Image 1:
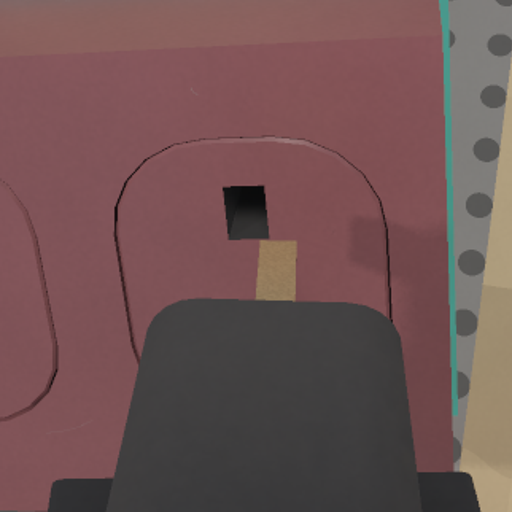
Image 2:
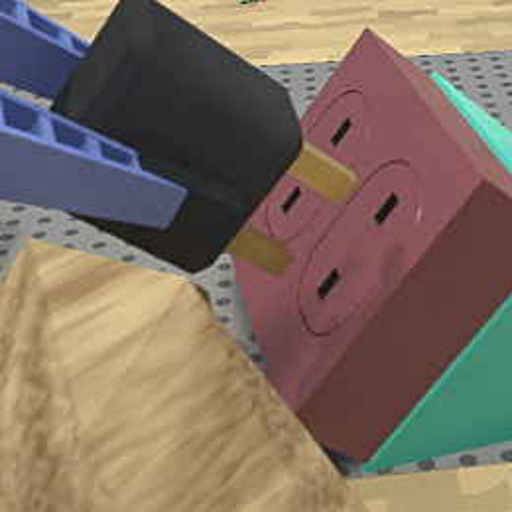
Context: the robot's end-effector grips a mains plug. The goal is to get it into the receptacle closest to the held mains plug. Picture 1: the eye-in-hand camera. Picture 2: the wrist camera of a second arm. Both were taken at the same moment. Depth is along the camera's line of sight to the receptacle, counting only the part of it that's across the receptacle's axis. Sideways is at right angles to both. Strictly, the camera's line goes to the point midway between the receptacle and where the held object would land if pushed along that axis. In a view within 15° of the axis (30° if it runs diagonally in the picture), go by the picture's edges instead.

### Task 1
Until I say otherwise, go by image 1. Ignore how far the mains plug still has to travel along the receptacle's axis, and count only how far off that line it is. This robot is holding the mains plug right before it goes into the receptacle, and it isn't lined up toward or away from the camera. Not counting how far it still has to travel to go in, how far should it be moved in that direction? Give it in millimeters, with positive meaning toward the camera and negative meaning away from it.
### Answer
-1.3 mm

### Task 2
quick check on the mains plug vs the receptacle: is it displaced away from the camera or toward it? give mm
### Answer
toward the camera, 1.3 mm

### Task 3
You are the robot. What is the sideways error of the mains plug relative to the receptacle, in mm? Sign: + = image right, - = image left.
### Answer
+3.9 mm

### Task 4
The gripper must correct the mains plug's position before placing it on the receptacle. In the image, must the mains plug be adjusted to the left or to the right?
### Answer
To the left

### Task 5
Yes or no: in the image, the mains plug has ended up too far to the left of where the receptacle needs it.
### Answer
No

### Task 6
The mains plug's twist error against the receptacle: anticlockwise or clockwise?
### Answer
The twist error is clockwise.

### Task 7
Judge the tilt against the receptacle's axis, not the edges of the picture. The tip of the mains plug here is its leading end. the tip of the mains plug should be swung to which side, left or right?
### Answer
right

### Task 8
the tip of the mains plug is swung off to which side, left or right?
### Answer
left
